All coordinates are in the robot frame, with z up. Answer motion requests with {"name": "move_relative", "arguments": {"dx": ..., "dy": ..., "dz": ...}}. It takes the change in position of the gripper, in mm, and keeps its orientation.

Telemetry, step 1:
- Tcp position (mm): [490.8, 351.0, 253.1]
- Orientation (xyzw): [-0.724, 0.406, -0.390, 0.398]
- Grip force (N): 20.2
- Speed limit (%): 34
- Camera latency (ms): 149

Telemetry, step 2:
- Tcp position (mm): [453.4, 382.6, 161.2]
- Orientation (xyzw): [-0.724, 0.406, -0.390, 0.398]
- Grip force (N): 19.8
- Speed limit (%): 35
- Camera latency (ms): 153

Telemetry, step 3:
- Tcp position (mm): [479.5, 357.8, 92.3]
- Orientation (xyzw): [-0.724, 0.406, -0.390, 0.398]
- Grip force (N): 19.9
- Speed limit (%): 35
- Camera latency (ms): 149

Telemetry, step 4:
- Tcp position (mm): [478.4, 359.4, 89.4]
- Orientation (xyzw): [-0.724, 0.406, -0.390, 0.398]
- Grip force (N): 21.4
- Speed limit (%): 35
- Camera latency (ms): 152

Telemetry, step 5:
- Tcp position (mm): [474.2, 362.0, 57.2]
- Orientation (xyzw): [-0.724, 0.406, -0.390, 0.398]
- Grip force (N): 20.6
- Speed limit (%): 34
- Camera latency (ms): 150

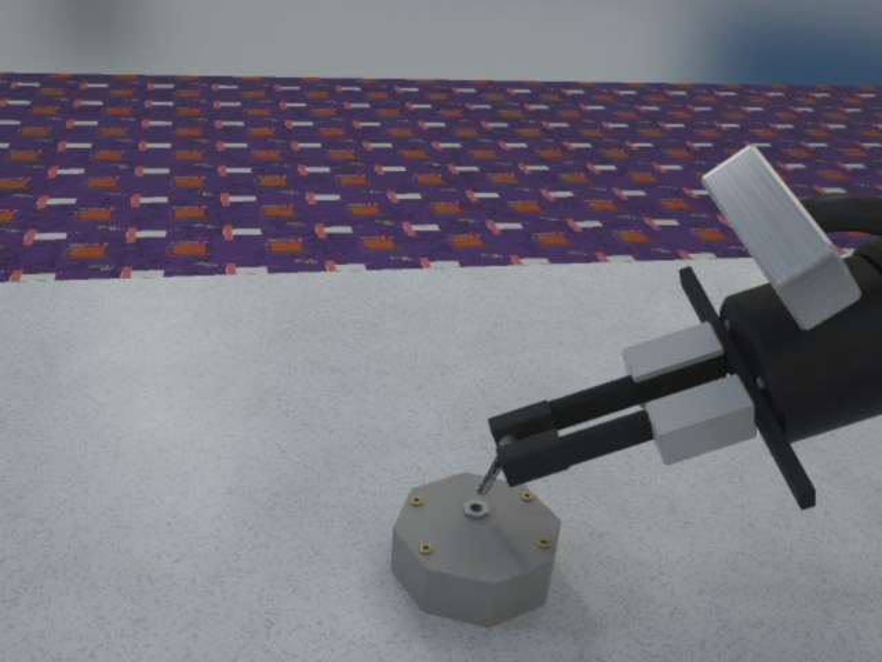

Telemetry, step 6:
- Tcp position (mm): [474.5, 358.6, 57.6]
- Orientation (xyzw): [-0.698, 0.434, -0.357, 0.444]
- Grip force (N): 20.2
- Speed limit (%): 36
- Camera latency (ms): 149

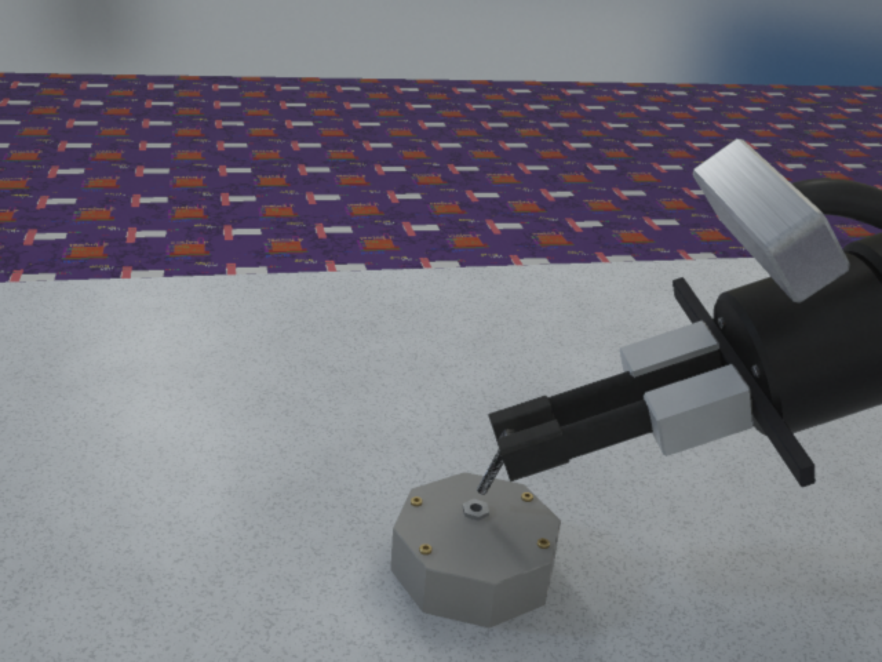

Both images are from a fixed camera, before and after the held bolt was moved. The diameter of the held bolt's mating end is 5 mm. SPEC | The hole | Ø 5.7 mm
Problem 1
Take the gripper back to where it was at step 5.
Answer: {"name": "move_relative", "arguments": {"dx": -0.3, "dy": 3.4, "dz": -0.4}}
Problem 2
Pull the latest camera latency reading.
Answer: 149 ms
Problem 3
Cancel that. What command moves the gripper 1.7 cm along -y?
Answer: {"name": "move_relative", "arguments": {"dx": 0.0, "dy": -17.0, "dz": 0.0}}
